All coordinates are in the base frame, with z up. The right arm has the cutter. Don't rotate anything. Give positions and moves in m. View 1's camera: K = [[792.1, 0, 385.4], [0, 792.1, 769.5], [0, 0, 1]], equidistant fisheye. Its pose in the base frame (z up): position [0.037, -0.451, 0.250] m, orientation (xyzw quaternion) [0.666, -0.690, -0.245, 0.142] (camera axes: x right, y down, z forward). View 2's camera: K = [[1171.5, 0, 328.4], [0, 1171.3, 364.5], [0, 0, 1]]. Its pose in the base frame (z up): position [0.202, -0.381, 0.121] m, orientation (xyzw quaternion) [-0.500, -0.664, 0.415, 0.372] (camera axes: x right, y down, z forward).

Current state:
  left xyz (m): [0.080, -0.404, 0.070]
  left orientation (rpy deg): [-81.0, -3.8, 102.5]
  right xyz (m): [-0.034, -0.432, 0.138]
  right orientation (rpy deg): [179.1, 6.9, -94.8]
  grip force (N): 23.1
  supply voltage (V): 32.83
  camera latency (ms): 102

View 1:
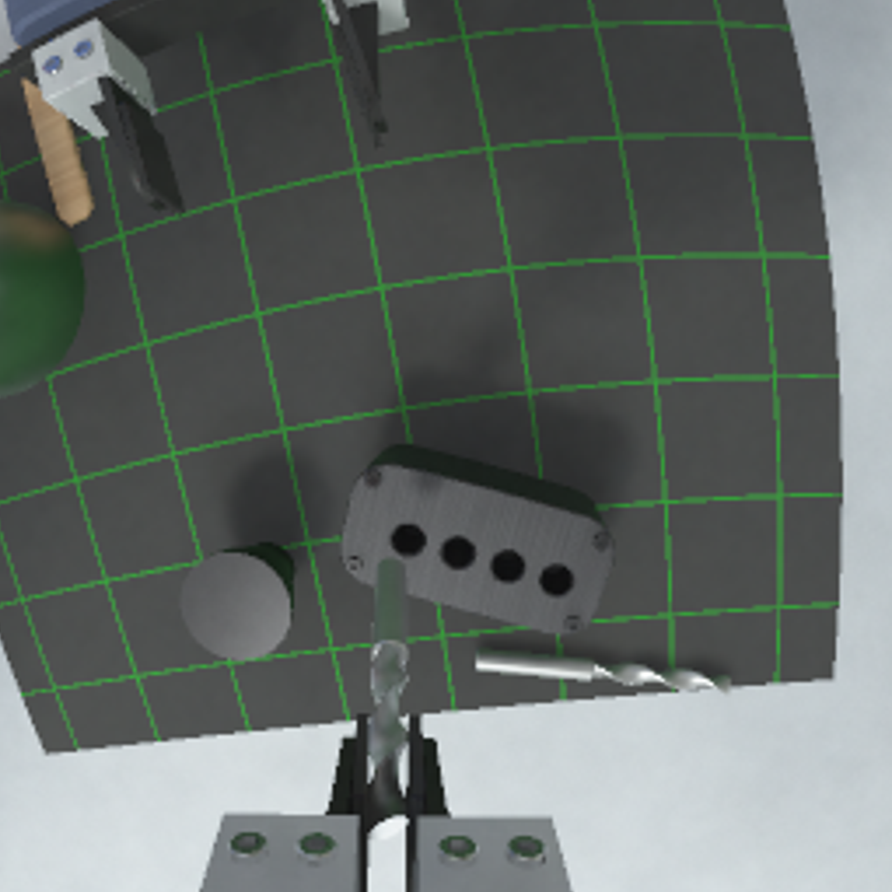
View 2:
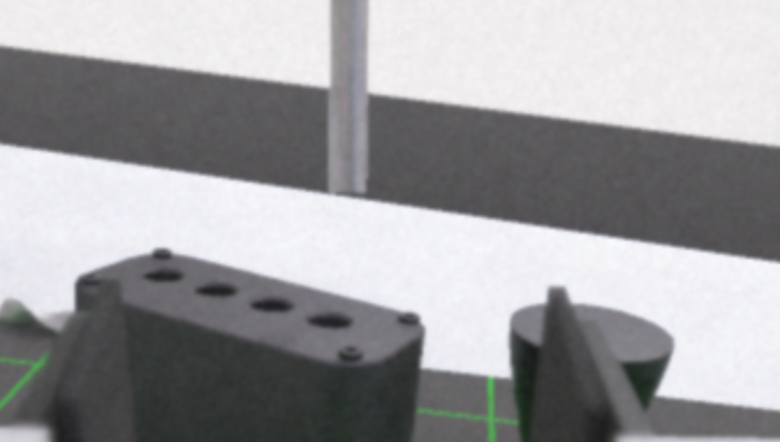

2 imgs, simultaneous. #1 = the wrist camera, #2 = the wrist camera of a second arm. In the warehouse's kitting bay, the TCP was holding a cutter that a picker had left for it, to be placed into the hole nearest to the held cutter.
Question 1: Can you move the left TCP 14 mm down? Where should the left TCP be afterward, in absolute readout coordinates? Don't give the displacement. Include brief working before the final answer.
Now at [0.080, -0.404, 0.070]
Move by [0.000, 0.000, -0.014]
x: 0.080 + 0.000 = 0.080
y: -0.404 + 0.000 = -0.404
z: 0.070 - 0.014 = 0.056
Final answer: [0.080, -0.404, 0.056]
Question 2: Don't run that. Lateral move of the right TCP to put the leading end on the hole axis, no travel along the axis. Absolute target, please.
[-0.034, -0.433, 0.138]
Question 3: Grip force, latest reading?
23.1 N
